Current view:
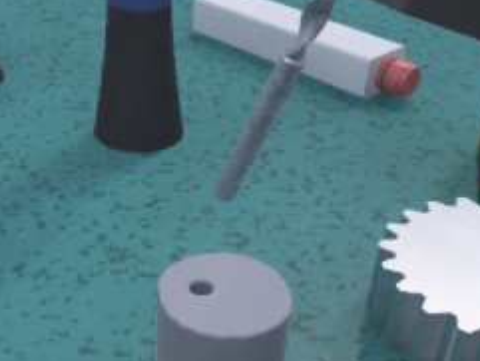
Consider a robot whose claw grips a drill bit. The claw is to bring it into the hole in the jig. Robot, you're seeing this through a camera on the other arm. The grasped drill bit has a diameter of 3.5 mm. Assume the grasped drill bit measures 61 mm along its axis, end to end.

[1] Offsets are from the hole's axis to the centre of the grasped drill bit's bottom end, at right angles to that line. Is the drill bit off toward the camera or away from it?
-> away
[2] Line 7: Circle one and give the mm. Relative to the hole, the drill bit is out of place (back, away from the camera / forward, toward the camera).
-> Back, away from the camera, 1 mm
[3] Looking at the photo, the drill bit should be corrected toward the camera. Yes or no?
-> Yes
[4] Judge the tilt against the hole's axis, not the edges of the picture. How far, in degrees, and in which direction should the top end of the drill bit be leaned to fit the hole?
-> 17° to the left
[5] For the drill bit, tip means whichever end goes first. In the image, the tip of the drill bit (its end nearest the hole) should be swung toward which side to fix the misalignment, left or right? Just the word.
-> right
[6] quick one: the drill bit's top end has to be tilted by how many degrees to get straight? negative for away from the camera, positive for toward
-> -13°
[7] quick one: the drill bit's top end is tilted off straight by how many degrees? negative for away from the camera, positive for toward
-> +13°
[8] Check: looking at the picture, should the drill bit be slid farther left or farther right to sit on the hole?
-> Farther left
